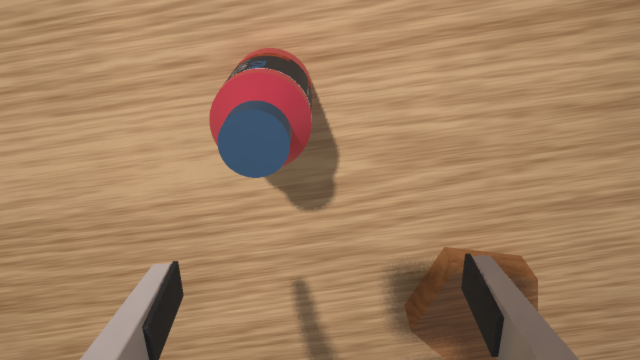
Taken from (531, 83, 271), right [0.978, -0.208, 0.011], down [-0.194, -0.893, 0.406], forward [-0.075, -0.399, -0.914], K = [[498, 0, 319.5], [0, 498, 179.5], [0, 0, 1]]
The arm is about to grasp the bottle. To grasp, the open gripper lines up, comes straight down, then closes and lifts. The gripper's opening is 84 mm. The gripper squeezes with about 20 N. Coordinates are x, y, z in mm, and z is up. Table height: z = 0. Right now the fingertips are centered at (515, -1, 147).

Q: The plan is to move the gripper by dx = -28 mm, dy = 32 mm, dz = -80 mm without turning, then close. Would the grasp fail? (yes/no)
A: no

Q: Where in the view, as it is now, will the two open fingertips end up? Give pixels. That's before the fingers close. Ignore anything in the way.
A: (138, 117) and (337, 112)

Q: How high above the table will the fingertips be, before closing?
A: 67 mm

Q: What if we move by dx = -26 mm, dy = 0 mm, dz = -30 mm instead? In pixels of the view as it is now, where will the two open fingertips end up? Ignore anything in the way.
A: (133, 241) and (368, 235)

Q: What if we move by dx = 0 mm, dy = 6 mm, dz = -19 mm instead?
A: (189, 227) and (444, 221)

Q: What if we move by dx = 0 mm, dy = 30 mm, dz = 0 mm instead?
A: (147, 190) and (452, 182)

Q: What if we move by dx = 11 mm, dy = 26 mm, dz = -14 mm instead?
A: (200, 175) and (478, 167)

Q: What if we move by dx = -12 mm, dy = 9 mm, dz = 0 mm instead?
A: (131, 261) and (417, 254)

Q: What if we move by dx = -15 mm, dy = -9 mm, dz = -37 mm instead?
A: (173, 246) and (396, 240)

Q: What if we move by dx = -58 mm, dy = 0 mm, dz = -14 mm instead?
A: (24, 284) and (277, 278)
